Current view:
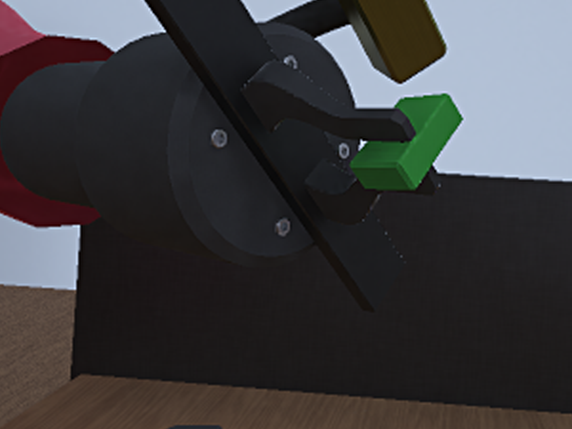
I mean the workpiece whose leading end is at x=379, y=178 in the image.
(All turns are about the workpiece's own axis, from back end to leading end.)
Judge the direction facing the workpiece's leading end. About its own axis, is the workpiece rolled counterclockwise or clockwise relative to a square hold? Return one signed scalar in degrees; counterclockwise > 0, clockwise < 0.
5
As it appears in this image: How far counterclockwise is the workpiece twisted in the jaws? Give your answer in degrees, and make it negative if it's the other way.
5
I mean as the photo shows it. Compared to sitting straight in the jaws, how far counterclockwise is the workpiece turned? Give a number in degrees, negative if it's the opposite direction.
5
